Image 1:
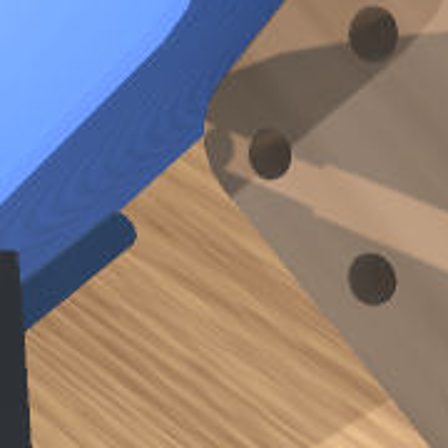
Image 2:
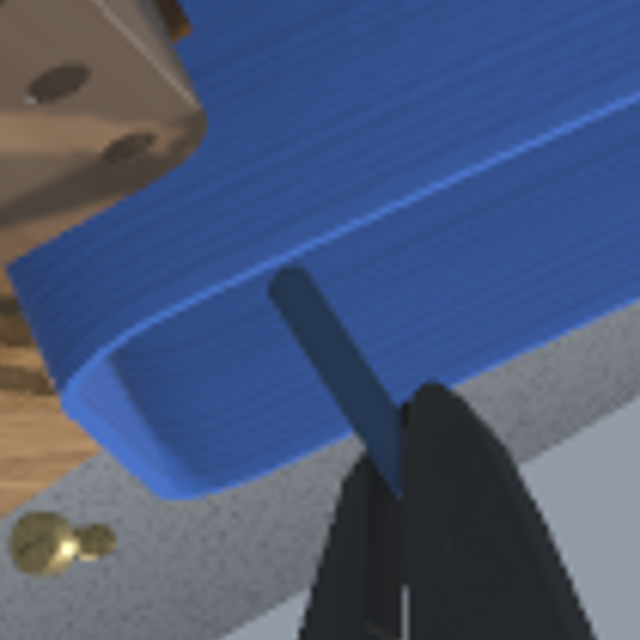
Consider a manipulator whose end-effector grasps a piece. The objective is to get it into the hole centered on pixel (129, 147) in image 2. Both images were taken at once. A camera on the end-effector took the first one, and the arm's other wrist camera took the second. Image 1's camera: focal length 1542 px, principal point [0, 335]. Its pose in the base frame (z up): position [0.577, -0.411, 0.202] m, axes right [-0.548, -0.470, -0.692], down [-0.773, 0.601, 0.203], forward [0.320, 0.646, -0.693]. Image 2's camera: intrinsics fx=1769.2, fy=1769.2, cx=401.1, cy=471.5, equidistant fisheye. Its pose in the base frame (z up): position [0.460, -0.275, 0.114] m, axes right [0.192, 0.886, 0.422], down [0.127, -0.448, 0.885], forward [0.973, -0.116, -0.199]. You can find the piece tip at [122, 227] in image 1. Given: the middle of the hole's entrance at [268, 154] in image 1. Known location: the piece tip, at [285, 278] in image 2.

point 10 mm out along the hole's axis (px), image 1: [225, 163]
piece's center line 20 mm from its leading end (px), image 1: [32, 299]
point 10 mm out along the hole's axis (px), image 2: [162, 221]
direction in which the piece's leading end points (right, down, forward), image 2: [-0.48, -0.75, 0.45]
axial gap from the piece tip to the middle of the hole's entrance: 22.9 mm
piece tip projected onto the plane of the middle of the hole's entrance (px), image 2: [204, 107]
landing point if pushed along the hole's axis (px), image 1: [227, 202]
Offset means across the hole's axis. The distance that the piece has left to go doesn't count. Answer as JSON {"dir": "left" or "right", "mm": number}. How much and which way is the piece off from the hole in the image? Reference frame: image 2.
{"dir": "right", "mm": 9.7}
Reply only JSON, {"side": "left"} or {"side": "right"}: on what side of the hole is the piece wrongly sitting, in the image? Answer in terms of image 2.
{"side": "right"}
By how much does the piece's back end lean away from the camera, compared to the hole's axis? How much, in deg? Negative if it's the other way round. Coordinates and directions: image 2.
-16
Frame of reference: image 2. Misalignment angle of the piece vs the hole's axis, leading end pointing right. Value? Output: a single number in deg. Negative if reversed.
-6
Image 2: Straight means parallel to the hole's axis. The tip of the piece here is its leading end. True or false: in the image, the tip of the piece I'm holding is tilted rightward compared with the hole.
False
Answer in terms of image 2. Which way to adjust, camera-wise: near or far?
Far.
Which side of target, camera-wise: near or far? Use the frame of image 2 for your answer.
Near.
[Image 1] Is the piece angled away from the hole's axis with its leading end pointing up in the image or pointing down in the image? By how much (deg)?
up, 17°
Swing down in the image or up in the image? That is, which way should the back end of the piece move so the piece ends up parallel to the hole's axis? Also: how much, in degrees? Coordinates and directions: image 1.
up, 17°
